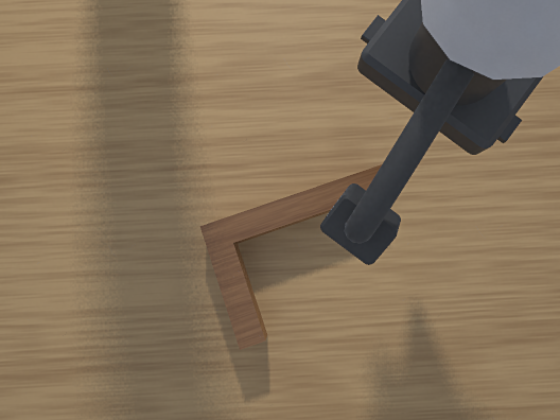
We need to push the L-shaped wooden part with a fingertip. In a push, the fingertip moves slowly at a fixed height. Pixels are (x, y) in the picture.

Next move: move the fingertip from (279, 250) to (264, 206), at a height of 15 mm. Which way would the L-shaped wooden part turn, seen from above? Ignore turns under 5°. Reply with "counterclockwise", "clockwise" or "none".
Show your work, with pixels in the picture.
In the picture, it goes mostly up.
The center of mass is at (276, 237).
The push's line passes through the center of mass.
Pushing up, through the center of mass, slides it with almost no turn.
Answer: none
